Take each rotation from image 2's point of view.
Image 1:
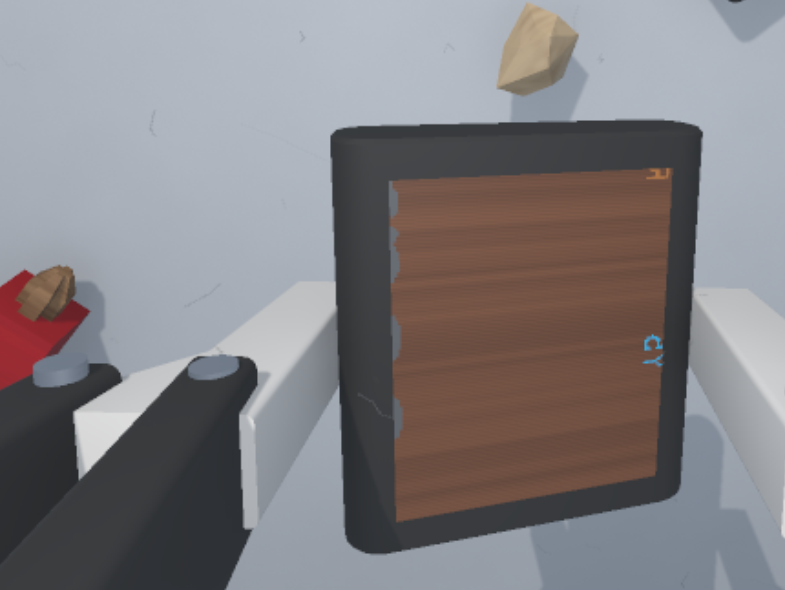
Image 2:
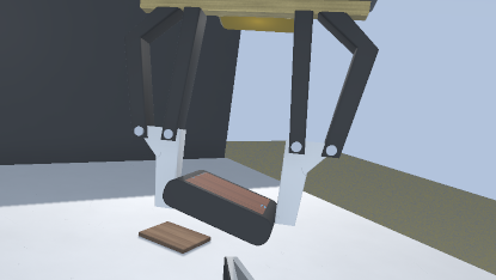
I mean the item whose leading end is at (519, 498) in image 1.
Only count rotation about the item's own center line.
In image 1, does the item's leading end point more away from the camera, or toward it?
Away
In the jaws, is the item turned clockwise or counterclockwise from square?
Clockwise
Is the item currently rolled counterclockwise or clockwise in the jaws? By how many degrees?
Clockwise, 16.5°
